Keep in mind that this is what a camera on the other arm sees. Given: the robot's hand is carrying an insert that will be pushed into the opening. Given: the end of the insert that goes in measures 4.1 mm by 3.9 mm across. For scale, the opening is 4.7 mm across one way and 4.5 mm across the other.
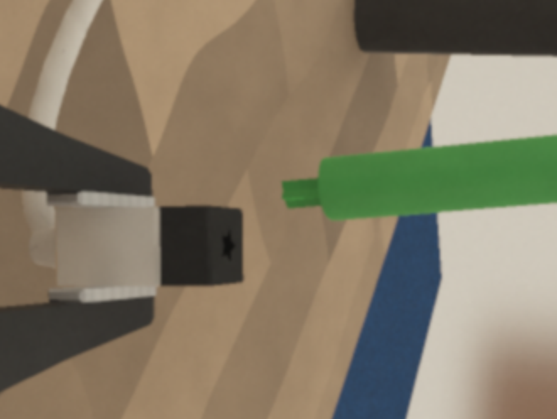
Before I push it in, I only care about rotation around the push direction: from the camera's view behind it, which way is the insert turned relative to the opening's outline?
Clockwise

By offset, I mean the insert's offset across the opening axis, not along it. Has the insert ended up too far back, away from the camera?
Yes

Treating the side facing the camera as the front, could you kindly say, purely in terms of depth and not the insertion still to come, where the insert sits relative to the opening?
Behind it

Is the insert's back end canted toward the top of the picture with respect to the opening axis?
Yes

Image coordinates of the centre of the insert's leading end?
(285, 193)

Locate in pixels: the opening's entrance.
(228, 245)

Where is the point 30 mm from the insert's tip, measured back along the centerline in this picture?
(504, 173)

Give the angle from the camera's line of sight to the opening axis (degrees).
65 degrees

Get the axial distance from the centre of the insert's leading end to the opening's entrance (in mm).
7.3 mm

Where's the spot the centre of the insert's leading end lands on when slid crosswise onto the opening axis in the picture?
(277, 245)

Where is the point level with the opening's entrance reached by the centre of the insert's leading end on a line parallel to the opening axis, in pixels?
(236, 194)

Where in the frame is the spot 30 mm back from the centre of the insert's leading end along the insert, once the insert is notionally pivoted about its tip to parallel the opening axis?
(504, 187)
